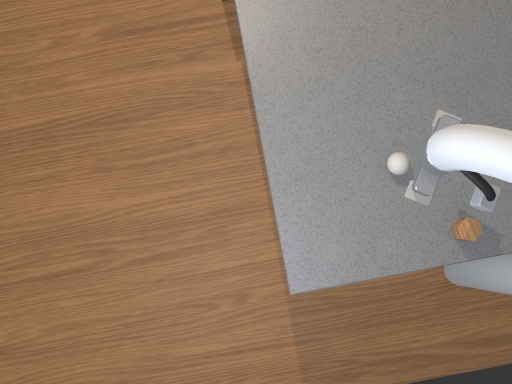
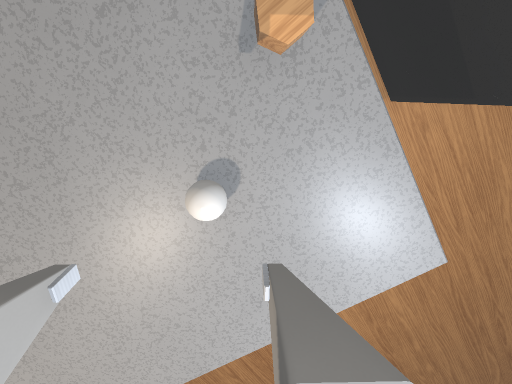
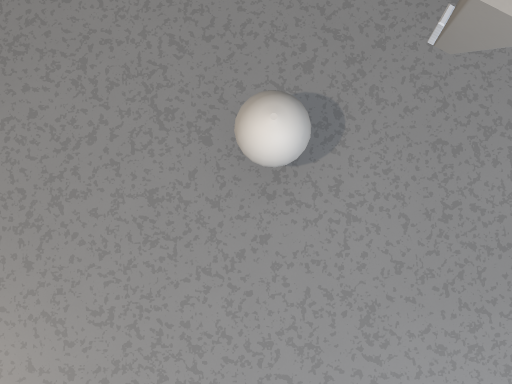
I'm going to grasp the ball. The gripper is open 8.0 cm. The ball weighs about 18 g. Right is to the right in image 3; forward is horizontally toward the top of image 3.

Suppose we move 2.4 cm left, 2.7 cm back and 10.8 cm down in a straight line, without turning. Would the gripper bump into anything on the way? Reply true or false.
false
